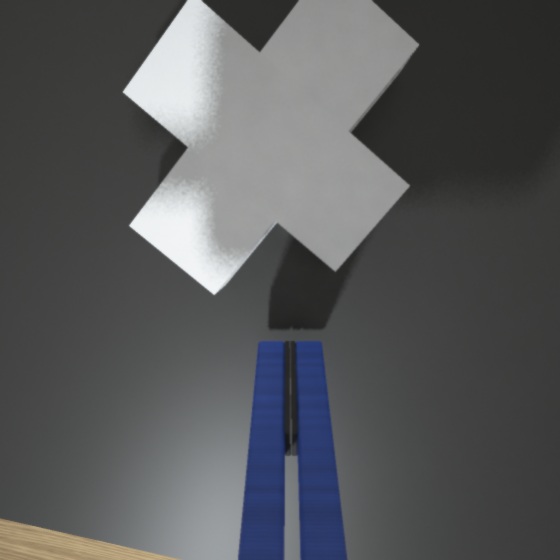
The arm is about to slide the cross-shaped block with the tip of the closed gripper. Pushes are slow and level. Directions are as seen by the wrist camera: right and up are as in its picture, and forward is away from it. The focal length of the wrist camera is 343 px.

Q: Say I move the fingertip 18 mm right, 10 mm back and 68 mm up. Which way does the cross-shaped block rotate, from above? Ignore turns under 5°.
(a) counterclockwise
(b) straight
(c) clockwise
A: a

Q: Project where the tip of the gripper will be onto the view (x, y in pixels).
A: (355, 114)

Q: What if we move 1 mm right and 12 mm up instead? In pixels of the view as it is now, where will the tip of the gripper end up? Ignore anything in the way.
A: (293, 312)

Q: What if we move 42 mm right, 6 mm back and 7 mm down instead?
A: (438, 379)

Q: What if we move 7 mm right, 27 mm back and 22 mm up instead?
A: (322, 280)
